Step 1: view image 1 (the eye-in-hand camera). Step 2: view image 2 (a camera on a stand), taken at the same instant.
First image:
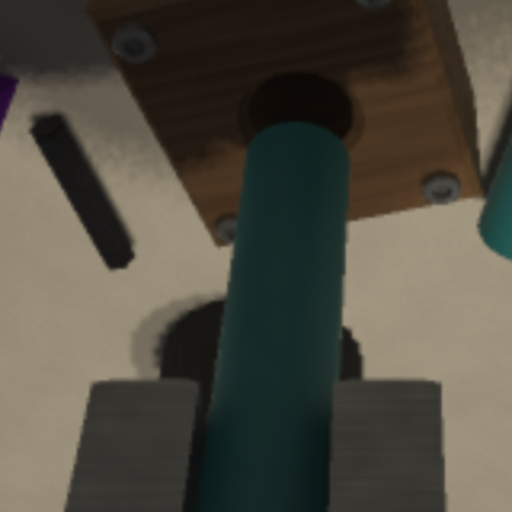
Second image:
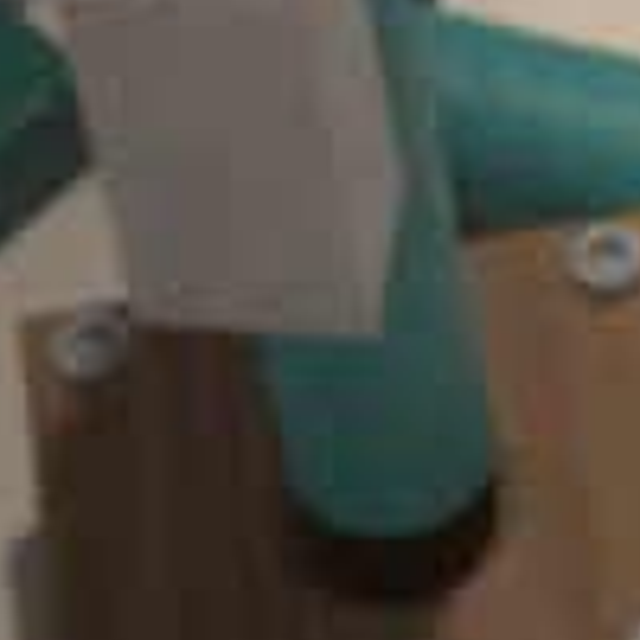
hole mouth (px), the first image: (300, 120)
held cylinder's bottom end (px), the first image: (298, 161)
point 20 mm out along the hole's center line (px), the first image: (292, 215)
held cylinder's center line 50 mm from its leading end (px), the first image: (269, 455)
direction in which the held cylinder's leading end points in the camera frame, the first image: [0.01, -0.71, 0.70]
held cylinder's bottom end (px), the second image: (392, 444)
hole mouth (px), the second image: (390, 501)
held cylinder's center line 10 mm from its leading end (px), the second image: (376, 371)
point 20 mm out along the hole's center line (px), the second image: (358, 353)
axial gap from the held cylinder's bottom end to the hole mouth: 8 mm
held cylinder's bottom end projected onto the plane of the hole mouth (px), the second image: (404, 502)
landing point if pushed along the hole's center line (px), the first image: (301, 125)
